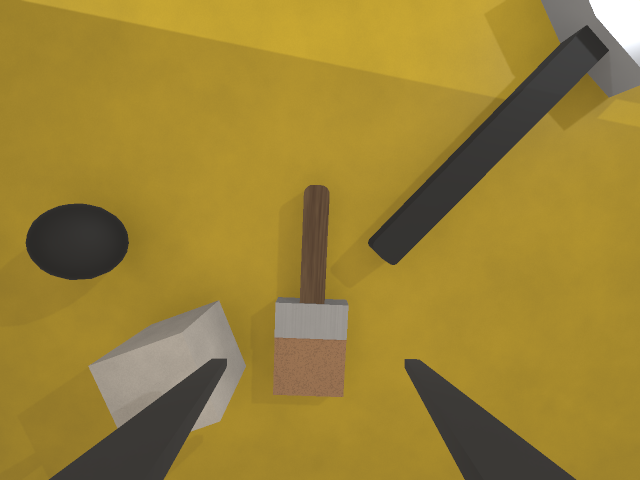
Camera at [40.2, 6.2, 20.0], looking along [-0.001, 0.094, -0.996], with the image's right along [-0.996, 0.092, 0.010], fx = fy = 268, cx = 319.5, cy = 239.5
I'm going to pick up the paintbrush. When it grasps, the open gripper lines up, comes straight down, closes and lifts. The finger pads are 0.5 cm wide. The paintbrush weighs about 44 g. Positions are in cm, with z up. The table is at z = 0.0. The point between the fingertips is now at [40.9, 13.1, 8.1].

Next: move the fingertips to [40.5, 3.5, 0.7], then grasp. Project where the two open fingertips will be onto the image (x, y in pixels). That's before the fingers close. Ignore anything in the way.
[250, 176] and [367, 177]

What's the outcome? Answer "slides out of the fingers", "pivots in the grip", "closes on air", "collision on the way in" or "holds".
closes on air

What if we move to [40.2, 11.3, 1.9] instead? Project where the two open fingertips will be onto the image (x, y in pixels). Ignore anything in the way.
[264, 286] and [384, 287]

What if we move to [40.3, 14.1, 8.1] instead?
[242, 382] and [418, 382]
